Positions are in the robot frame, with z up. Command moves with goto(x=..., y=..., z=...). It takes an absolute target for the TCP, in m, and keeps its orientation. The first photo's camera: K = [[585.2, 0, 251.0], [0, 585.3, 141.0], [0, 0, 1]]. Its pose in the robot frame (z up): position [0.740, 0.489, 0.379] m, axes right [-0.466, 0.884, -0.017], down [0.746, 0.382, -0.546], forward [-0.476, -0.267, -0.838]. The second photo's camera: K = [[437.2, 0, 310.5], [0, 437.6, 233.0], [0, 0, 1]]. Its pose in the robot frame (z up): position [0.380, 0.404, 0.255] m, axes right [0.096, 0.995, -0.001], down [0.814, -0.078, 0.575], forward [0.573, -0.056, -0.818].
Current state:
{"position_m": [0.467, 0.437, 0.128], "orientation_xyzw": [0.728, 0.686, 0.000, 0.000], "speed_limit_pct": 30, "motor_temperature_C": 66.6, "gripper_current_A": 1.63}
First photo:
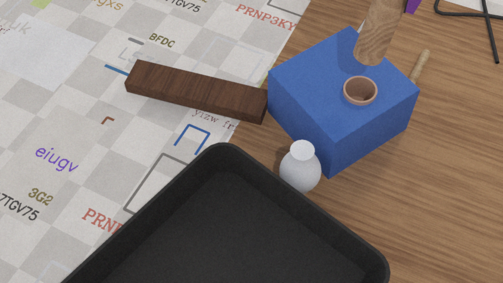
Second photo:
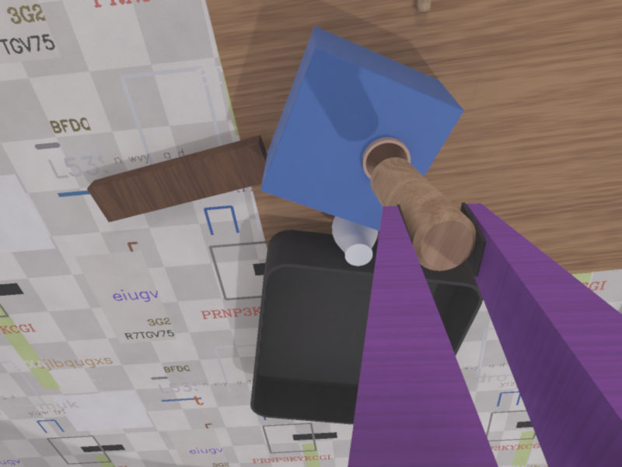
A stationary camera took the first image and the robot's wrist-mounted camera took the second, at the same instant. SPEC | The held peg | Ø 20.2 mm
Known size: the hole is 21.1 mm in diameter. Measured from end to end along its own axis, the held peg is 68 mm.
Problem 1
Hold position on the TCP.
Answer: goto(x=0.467, y=0.437, z=0.128)
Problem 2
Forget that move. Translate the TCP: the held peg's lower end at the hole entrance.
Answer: goto(x=0.472, y=0.439, z=0.101)
